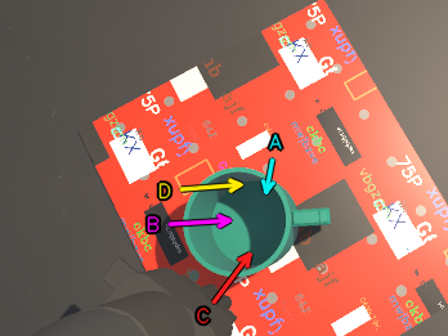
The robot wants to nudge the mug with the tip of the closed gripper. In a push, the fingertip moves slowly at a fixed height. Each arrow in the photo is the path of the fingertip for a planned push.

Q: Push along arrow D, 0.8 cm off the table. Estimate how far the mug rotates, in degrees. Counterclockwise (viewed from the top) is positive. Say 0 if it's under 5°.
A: -31
